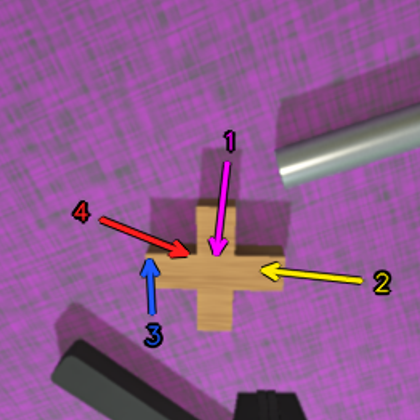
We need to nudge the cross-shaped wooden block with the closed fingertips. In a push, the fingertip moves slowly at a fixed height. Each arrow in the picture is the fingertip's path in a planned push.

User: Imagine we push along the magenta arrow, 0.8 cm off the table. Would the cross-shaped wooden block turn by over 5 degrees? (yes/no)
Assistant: no
